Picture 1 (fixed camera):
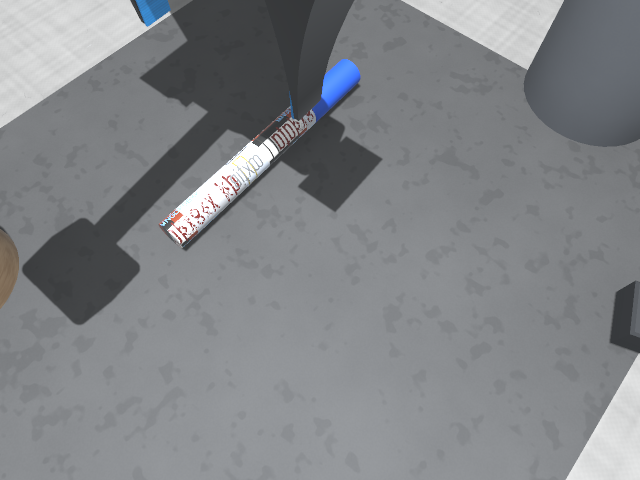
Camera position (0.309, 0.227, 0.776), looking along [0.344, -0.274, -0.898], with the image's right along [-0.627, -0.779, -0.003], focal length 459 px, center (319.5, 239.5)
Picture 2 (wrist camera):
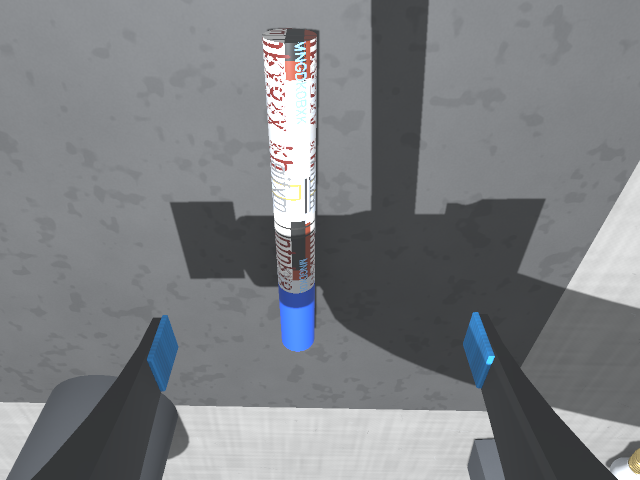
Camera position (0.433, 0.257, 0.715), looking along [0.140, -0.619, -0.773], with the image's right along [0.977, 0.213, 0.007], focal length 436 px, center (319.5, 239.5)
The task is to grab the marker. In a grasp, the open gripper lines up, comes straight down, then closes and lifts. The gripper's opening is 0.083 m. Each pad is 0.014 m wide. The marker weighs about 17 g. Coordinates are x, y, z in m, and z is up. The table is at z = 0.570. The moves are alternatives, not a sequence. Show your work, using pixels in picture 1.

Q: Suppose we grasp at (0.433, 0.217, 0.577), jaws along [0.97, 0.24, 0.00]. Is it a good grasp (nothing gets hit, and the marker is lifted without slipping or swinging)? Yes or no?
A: Open fingertips: (120, 187) and (242, 278)
Their height above the table: 0.007 m
Way in: clear.
The fingers overlap it by 0.009 m from their tips.
Width at the pads: 0.016 m
Once gripped, the pads press on it head-on.
Weight: about 17 g
Center of mass: (269, 145), 0.066 m horizontally from the middle of where it's gripped
The pads can hold that.
Answer: Yes

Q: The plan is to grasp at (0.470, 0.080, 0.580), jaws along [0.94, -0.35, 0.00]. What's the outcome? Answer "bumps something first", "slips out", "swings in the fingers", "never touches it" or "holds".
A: Open fingertips: (321, 10) and (368, 107)
Their height above the table: 0.010 m
Way in: clear.
The fingers overlap it by 0.006 m from their tips.
They meet a corner or a slope.
That's too steep for friction to hold.
Answer: slips out

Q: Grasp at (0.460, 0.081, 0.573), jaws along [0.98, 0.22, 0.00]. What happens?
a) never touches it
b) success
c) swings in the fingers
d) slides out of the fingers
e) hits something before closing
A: Open fingertips: (300, 45) and (411, 109)
Their height above the table: 0.003 m
Way in: clear.
The fingers overlap it by 0.013 m from their tips.
Width at the pads: 0.015 m
Once gripped, the pads press on it head-on.
Weight: about 17 g
Center of mass: (269, 145), 0.069 m horizontally from the middle of where it's gripped
The pads can hold that.
Answer: b
